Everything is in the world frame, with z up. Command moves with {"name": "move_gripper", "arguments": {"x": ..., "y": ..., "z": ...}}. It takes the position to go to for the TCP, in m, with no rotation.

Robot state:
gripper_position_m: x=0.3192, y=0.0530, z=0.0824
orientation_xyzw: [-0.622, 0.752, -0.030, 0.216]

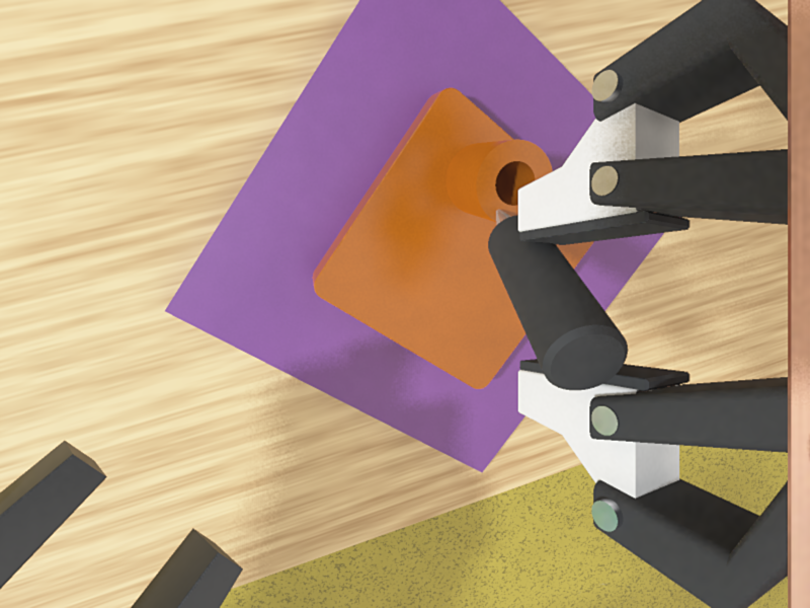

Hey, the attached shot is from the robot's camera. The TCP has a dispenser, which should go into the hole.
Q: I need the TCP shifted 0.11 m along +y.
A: {"name": "move_gripper", "arguments": {"x": 0.3192, "y": 0.1630, "z": 0.0824}}

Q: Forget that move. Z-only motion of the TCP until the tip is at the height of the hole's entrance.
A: {"name": "move_gripper", "arguments": {"x": 0.3192, "y": 0.0530, "z": 0.0811}}
